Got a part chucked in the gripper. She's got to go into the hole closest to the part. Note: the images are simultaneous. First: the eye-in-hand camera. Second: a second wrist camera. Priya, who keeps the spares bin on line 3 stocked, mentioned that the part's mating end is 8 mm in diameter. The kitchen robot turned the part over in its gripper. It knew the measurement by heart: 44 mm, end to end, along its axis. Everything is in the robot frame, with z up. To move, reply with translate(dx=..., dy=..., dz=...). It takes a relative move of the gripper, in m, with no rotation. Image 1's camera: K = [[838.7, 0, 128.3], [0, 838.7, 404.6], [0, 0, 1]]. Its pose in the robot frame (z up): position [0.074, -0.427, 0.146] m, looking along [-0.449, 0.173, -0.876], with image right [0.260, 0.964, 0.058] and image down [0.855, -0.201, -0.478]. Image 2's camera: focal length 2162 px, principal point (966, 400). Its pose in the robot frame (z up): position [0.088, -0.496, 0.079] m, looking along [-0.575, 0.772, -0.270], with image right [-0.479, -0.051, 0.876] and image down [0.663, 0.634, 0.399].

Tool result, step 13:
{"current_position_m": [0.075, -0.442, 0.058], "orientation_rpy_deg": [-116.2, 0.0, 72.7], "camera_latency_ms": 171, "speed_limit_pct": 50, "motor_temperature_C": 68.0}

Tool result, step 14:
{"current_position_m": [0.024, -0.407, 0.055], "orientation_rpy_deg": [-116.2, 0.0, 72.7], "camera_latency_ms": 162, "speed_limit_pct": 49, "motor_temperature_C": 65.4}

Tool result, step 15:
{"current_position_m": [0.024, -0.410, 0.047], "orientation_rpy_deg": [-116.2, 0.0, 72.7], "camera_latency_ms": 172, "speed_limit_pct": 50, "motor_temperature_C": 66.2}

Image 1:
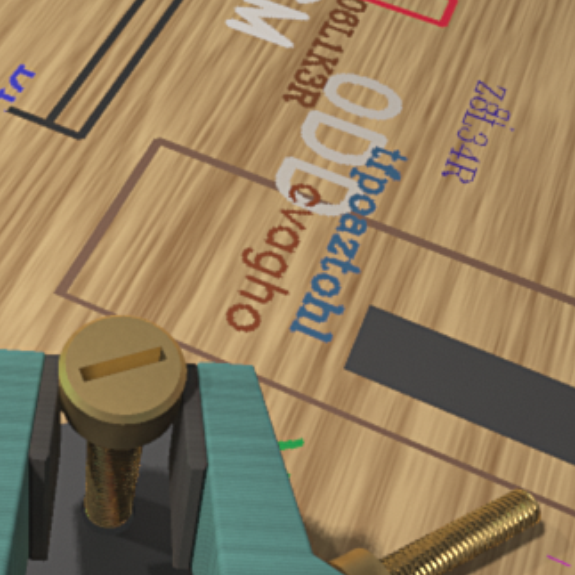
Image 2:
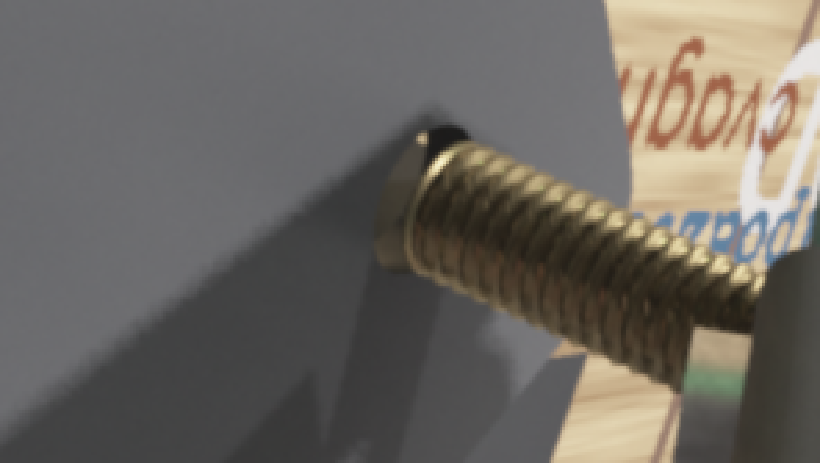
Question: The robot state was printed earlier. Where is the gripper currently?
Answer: [0.024, -0.410, 0.047]
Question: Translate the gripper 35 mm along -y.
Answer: translate(dx=0.000, dy=-0.035, dz=0.000)
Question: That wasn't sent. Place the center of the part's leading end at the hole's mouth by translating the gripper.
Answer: translate(dx=0.000, dy=0.000, dz=-0.001)
